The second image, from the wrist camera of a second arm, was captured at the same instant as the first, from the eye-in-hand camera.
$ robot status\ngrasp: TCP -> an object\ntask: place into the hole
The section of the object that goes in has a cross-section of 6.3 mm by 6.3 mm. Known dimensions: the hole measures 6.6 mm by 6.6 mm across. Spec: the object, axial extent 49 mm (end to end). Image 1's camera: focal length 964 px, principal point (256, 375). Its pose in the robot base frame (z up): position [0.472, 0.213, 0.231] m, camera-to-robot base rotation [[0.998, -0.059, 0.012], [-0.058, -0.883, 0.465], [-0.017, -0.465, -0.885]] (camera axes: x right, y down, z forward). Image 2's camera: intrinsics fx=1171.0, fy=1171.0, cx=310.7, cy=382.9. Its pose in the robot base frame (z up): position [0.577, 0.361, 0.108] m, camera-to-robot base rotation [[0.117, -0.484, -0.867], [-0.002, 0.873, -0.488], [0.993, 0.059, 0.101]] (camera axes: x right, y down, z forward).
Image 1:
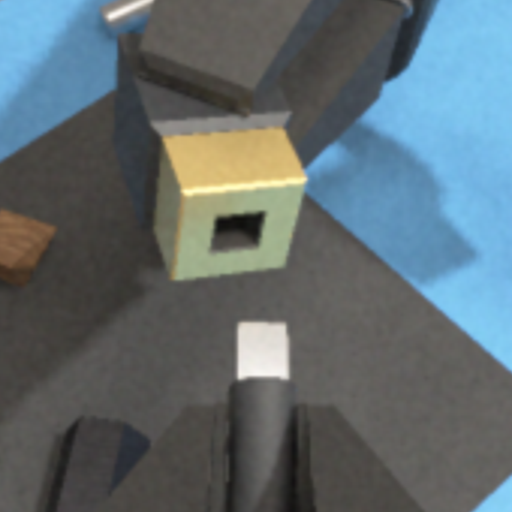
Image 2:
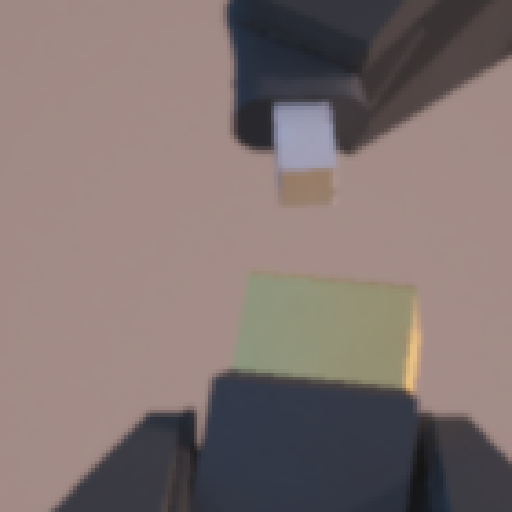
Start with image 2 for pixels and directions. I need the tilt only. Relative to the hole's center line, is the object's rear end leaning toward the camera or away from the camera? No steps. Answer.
away
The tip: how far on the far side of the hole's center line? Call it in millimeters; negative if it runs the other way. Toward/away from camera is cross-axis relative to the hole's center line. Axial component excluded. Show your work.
Image 2: tip at (307, 187), hole at (338, 306)
Image 1: tip at (260, 332), hole at (237, 232)
Let g be the gap along the axis, d the offset away from image 2's camera, and s the offset to the right in image 2
s ≈ -5.2 mm
In image 2 it looks 12.6 mm out along the axis: 0.94 g - 0.34 d - 0.01 s = 12.6
In image 1 it looks -2.1 mm across the axis (right is positive): -0.97 d + 0.26 s = -2.1
Solving: g = 13.6 mm, d = 0.8 mm
=> 0.8
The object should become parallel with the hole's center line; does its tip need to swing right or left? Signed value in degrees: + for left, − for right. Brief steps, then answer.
Tip at (307, 187)
20 mm back along its center line: (294, 62)
If it were straight, that would be at (331, 31)
The difference has a component of 33.5 px left
At about 8.48 px/mm, that's 33.5 / 8.48 = 4.0 mm
Its rear end leans asin(4.0 / 20) = 12° that way, so its tip points right
=> 12
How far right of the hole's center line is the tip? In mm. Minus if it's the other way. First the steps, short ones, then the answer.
Tip at (307, 187), hole at (338, 306)
Gap along the axis ≈ 13.6 mm
Pushed straight in, it lands at (290, 302)
Its miss has a component of 47.9 px left
Scale that way ≈ 9.3 px/mm
Offset = 47.9 / 9.3 = 5.2 mm
=> -5.2
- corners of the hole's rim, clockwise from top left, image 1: (217, 217), (264, 212), (256, 247), (211, 252)
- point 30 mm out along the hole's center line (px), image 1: (308, 409)
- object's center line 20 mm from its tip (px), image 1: (260, 475)
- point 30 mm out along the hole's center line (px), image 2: (372, 61)
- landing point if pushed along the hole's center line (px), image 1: (232, 259)
